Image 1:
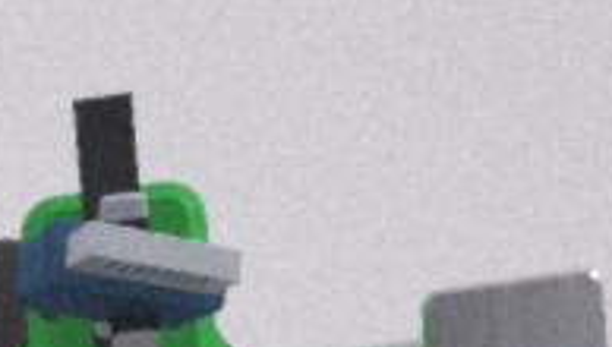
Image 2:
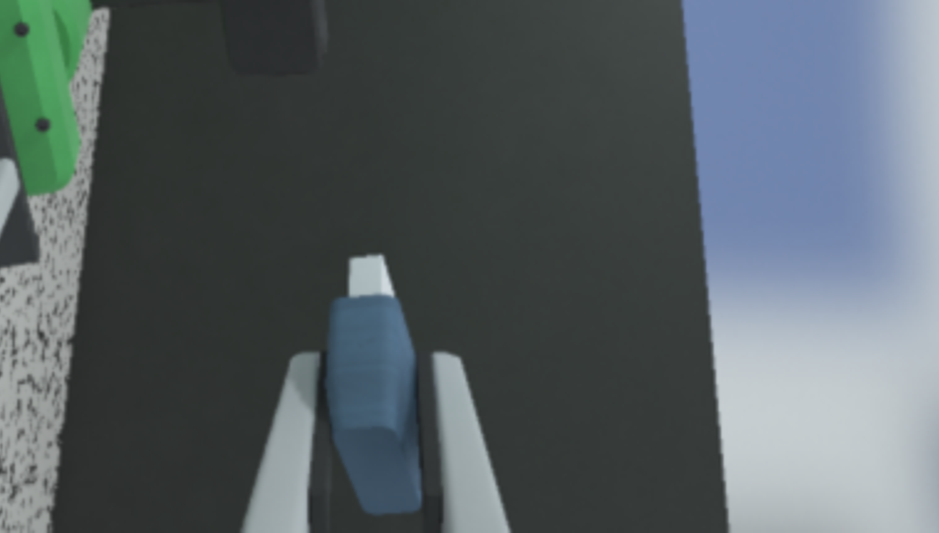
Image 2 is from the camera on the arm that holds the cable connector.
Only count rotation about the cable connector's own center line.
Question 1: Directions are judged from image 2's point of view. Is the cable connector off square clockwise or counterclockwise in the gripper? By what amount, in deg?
counterclockwise, 10.8°
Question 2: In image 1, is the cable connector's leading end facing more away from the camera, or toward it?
toward
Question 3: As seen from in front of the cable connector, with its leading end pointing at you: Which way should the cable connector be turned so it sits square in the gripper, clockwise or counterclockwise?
counterclockwise
